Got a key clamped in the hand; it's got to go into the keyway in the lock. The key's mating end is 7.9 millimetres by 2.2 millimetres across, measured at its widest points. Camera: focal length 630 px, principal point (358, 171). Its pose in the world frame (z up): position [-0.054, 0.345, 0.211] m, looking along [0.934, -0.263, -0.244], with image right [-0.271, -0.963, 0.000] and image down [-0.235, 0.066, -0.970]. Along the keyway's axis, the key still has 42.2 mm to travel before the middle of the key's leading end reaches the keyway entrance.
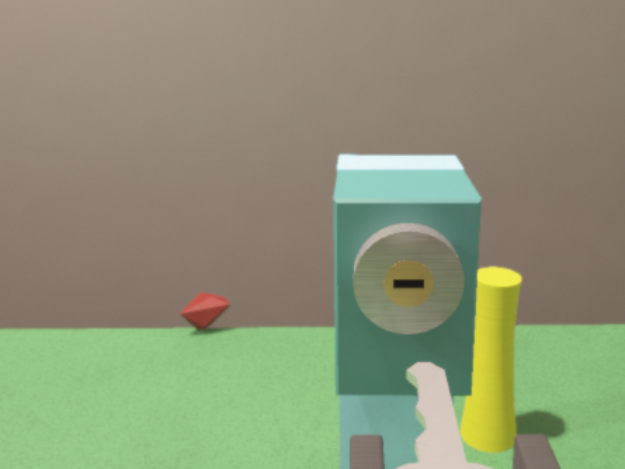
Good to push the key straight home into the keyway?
Yes. It's lined up and straight, so push it straight in.
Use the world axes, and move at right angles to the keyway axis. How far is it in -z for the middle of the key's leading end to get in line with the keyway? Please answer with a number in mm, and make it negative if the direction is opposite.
0.1
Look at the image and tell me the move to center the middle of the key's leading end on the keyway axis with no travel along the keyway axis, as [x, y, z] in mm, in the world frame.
[0.0, 0.1, -0.1]
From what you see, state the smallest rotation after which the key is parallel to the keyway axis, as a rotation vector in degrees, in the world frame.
[0, 0, 0]
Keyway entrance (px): (408, 283)
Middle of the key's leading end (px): (423, 366)
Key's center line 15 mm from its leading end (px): (431, 409)
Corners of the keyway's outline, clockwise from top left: (393, 279), (424, 279), (424, 288), (393, 288)
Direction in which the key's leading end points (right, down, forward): [0.00, -0.24, 0.97]
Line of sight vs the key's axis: 32°
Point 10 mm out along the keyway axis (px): (411, 299)
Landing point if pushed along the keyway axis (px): (409, 283)
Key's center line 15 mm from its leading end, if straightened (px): (430, 410)
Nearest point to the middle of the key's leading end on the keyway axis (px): (422, 366)
